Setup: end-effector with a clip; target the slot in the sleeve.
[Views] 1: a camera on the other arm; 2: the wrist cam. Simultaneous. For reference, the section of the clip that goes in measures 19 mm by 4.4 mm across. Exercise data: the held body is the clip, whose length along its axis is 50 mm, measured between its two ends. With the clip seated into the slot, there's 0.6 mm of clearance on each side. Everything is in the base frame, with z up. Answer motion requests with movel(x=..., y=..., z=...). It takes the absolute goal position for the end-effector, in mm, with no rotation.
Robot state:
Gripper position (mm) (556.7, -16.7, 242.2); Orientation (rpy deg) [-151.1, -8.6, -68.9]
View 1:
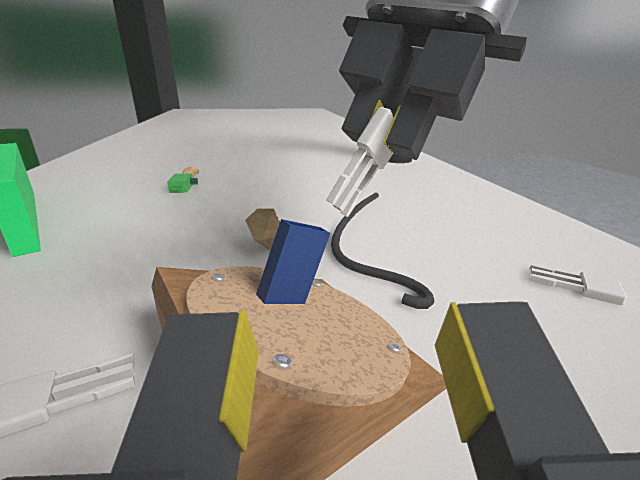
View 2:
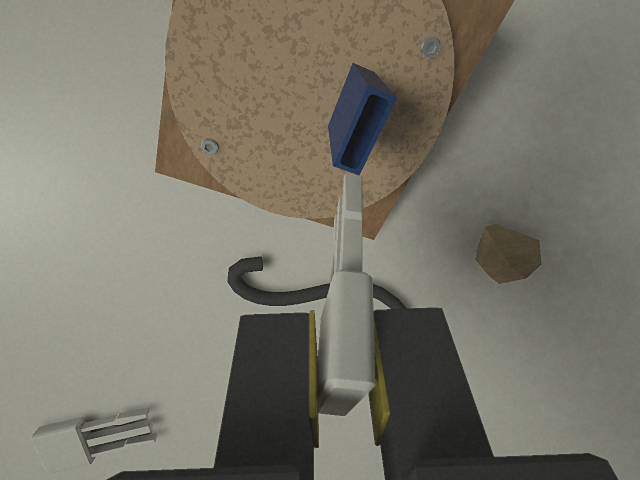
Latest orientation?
[-151.1, -8.6, -68.9]
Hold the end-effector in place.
movel(x=556.7, y=-16.7, z=242.2)
